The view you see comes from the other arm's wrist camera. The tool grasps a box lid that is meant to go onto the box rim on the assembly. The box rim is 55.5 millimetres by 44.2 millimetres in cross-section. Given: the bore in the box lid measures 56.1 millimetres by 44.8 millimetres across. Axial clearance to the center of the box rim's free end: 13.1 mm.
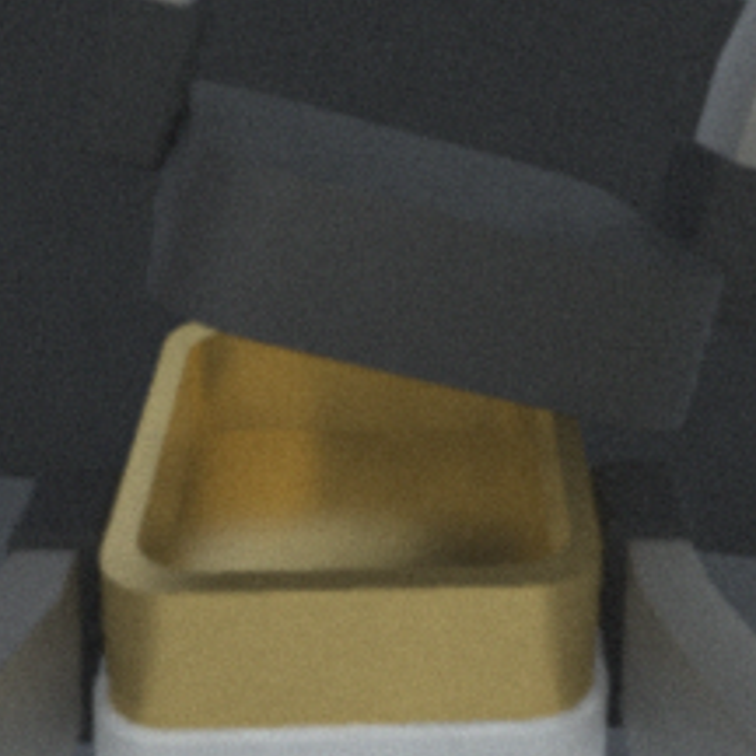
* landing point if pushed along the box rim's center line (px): [392, 421]
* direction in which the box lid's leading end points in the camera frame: [-0.28, 0.96, 0.02]
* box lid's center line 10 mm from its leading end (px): [421, 208]

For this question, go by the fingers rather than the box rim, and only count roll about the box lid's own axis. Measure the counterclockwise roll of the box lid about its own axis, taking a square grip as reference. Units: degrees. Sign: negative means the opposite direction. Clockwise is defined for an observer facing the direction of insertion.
4

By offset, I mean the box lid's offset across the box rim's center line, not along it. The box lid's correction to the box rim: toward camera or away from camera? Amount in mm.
Toward camera, 2 mm.

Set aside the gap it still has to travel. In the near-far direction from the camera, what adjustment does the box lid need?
Move it nearer the camera.

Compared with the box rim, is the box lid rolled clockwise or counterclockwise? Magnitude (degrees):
counterclockwise, 6 degrees
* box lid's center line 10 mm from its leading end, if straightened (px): [394, 210]

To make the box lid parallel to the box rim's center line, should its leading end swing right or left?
right

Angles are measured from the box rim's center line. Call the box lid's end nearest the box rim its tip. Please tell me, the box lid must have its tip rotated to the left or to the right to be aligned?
To the right.
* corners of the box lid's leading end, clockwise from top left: [154, 193], [560, 294], [705, 448], [144, 317]
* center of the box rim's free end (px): [361, 432]

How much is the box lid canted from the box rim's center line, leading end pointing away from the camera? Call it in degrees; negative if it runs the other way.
-13
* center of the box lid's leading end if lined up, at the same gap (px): [362, 313]

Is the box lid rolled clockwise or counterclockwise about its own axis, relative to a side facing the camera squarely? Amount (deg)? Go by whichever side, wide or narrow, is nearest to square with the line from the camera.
counterclockwise, 10 degrees
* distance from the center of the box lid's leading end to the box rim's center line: 4 mm
